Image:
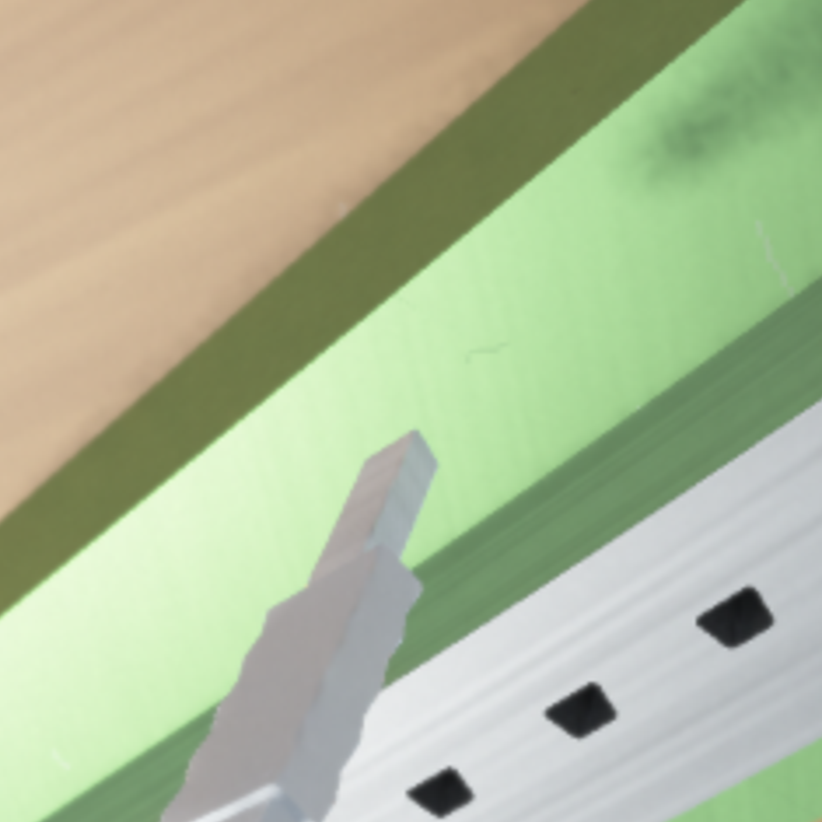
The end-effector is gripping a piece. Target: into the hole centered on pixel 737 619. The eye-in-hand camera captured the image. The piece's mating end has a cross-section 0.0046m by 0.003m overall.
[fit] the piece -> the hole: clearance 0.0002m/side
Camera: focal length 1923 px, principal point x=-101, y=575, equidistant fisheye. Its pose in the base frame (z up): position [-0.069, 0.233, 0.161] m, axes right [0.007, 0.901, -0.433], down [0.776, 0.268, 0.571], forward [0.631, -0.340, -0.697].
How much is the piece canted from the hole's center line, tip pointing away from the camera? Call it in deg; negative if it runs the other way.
0

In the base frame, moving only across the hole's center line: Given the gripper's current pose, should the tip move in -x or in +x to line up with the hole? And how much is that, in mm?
8 mm +x

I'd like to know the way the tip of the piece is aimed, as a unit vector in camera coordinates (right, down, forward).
[0.43, -0.57, 0.70]

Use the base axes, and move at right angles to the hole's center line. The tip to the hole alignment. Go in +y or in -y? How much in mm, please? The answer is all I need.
23 mm +y

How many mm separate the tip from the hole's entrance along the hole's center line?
4 mm

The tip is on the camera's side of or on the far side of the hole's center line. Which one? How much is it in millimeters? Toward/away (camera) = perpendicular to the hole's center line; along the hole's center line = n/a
7 mm to the camera's side

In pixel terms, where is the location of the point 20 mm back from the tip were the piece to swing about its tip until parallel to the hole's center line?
x=316, y=659

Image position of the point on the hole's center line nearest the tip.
x=731, y=658

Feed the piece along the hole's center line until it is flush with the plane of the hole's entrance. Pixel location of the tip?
x=419, y=426

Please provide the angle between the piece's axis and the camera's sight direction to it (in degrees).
35

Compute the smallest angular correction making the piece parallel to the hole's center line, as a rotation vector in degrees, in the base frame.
[0, 0, 0]

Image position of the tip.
x=404, y=460

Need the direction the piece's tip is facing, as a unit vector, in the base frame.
[0.00, 0.00, -1.00]

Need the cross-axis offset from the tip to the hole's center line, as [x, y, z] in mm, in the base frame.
[7.7, 22.8, 0.0]

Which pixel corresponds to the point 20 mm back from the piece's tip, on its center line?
x=316, y=659
